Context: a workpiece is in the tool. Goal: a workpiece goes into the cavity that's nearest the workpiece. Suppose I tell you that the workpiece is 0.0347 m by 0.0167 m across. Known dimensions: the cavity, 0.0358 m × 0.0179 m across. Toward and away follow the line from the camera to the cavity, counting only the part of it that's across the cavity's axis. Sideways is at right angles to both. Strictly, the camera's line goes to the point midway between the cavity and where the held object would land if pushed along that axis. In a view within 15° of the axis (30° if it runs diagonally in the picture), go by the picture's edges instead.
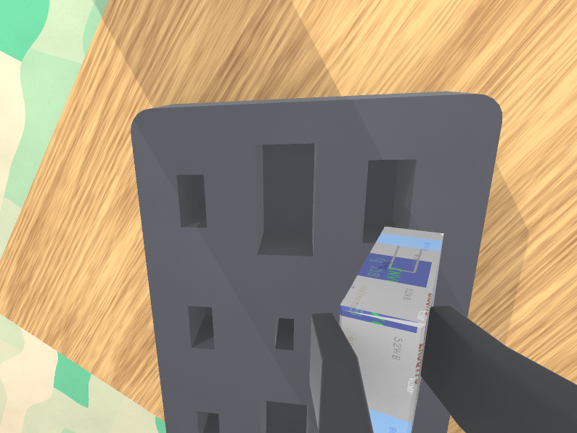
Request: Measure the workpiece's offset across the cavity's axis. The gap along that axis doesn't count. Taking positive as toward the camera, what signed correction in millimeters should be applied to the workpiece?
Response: +11.5 mm
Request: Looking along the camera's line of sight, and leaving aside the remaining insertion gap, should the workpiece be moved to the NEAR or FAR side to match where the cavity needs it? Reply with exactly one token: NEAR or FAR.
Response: NEAR
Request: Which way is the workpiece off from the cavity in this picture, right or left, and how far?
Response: Left, 7.0 mm
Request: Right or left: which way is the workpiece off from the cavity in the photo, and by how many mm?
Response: Left, 7.0 mm
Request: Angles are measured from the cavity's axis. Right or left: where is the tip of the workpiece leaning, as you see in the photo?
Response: right
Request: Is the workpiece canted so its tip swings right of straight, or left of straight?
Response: Right
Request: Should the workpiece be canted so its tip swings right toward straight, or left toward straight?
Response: Left
